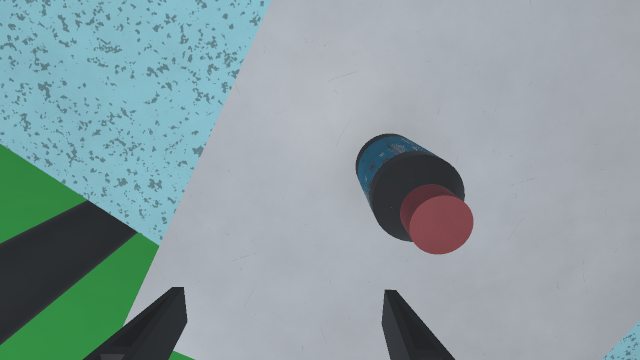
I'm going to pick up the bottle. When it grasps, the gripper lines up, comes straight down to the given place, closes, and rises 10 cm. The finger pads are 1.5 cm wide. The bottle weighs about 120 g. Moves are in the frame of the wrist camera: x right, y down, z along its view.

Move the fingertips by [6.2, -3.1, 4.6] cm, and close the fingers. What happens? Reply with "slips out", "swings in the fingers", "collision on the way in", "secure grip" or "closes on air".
secure grip
